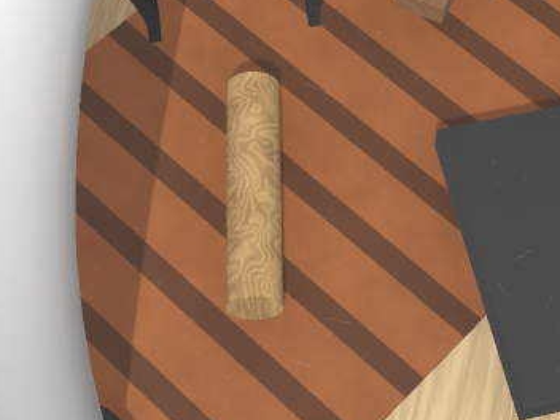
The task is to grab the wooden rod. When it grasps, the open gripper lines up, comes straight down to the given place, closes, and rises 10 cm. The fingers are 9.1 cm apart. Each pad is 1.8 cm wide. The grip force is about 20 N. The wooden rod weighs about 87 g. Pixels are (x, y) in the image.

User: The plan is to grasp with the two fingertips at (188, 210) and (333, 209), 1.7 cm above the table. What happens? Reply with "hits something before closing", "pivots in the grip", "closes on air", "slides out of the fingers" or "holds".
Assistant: holds
